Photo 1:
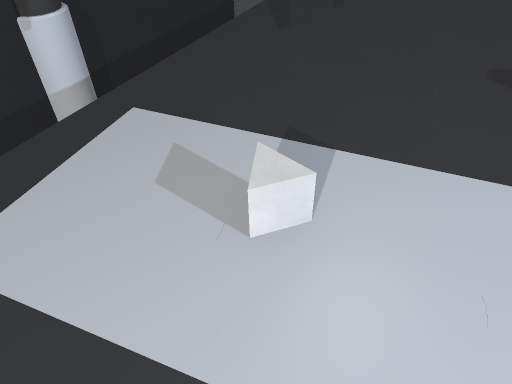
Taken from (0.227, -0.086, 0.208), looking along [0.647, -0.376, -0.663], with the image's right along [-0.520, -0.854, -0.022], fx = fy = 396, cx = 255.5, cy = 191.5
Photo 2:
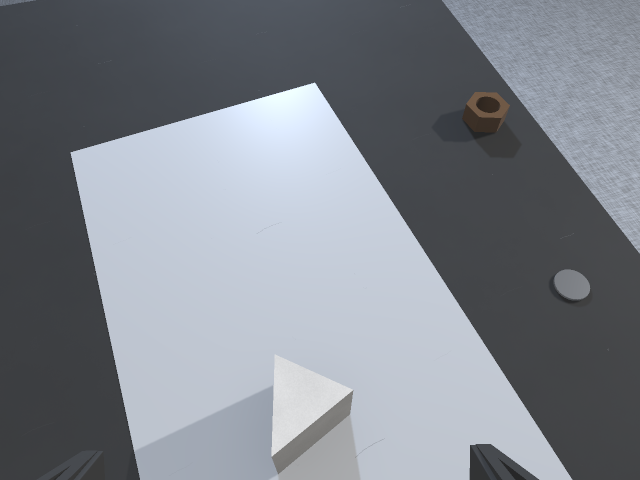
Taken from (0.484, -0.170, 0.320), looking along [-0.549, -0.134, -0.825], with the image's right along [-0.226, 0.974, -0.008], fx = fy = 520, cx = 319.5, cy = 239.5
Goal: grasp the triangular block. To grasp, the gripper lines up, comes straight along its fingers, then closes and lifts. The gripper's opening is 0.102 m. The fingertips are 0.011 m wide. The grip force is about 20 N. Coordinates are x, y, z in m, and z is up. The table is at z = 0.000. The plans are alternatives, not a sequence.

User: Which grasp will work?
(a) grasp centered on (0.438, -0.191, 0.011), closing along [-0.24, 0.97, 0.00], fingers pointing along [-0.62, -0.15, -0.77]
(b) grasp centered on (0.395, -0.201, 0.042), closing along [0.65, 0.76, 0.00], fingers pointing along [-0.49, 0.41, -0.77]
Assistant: (b)
